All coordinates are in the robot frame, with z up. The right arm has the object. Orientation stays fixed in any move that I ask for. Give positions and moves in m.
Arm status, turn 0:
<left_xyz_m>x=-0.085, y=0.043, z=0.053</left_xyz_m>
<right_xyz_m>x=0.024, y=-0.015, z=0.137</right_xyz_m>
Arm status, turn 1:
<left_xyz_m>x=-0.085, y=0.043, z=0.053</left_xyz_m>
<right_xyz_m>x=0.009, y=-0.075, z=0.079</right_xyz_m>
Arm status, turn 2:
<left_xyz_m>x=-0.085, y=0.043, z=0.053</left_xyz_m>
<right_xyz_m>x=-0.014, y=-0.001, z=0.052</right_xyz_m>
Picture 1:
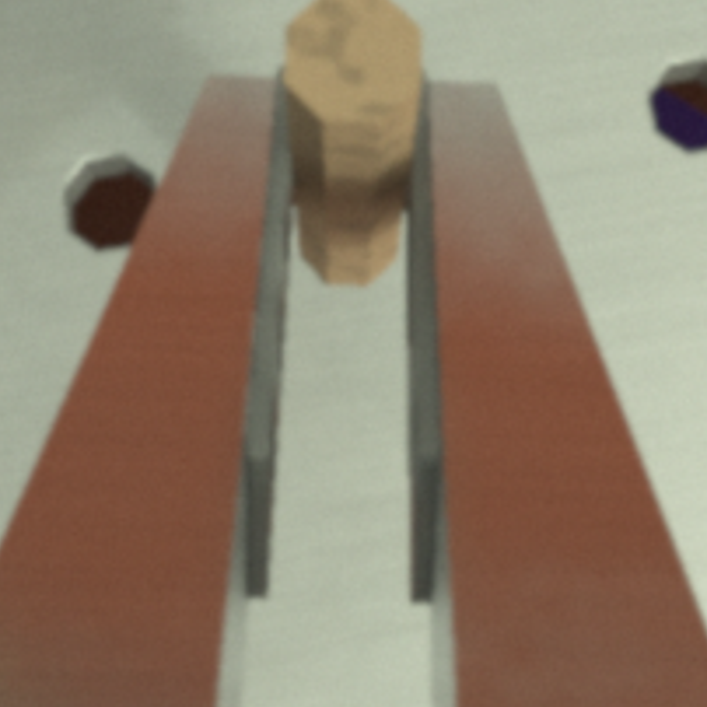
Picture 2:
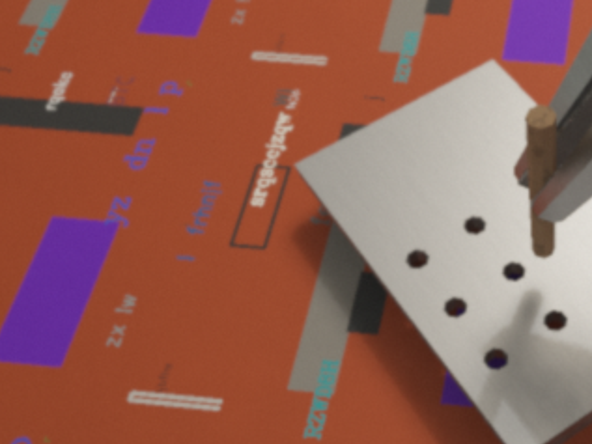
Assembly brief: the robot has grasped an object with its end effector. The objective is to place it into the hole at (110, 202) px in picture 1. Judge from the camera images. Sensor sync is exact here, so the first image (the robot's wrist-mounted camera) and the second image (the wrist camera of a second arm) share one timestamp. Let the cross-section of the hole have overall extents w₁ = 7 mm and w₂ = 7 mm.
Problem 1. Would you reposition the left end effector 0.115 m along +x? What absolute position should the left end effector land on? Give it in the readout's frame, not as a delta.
x=0.030, y=0.043, z=0.053

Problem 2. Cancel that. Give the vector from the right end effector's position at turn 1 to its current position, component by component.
x=-0.023, y=0.074, z=-0.027
